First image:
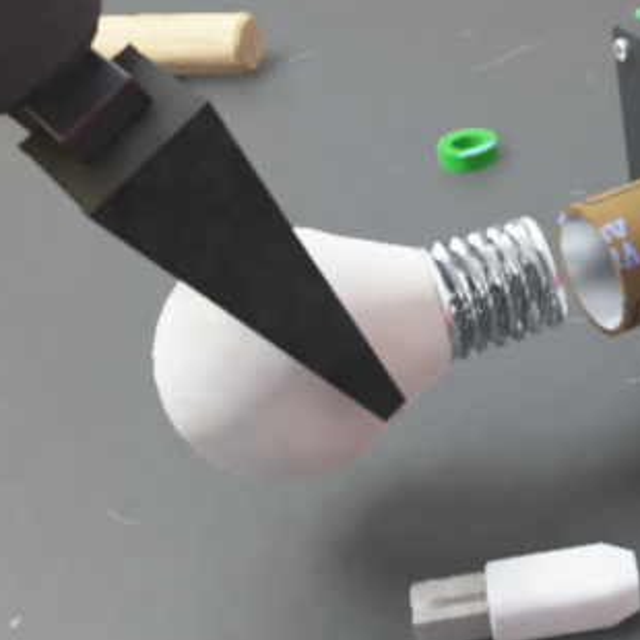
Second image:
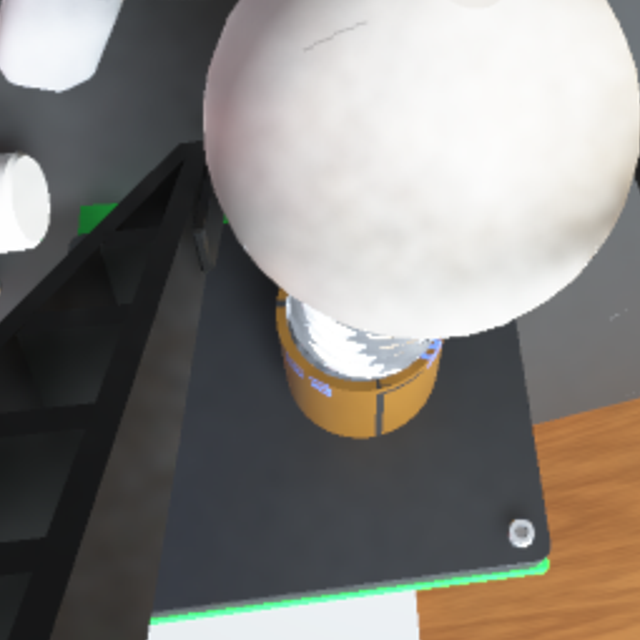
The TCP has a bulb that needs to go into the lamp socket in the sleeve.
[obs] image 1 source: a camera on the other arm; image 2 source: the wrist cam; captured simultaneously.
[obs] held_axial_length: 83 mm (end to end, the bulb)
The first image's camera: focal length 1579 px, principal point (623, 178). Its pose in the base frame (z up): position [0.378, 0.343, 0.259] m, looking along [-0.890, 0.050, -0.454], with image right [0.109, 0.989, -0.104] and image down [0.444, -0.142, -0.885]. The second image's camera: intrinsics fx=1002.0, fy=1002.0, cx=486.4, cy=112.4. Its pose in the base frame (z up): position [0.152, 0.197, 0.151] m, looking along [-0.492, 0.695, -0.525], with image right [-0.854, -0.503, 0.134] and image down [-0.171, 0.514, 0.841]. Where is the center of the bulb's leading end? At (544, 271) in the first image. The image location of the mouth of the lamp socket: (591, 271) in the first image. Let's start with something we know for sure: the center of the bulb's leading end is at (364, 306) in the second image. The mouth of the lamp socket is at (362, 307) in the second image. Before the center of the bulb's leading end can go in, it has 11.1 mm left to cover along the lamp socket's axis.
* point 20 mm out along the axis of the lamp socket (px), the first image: (510, 303)
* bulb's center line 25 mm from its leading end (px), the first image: (434, 306)
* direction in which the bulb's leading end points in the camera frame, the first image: [0.91, -0.28, 0.31]
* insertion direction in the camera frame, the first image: [0.85, -0.31, 0.41]
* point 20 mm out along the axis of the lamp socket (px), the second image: (362, 260)
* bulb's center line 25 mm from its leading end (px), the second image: (386, 239)
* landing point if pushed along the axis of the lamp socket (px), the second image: (364, 330)
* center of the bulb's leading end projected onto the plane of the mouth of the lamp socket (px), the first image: (588, 254)

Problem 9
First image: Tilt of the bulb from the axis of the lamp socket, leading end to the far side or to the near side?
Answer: near side

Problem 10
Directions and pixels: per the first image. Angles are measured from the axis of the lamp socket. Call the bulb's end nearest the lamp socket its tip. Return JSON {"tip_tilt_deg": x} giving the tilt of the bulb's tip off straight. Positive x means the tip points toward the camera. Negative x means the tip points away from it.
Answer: {"tip_tilt_deg": 6}

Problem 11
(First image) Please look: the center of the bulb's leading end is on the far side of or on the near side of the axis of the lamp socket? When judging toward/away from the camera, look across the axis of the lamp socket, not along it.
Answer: near side

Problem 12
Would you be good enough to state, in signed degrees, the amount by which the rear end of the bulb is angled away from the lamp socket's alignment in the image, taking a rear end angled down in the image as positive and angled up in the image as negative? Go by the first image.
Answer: -3°

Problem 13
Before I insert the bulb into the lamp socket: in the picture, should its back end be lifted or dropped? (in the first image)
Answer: Dropped

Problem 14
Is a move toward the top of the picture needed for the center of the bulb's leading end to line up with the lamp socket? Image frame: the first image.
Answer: no

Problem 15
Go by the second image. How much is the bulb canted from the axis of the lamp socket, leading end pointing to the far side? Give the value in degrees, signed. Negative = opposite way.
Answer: -1

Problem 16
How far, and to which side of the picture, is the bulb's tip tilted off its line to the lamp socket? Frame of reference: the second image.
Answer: 7° to the left

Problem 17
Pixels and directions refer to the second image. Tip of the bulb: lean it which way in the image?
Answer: Right
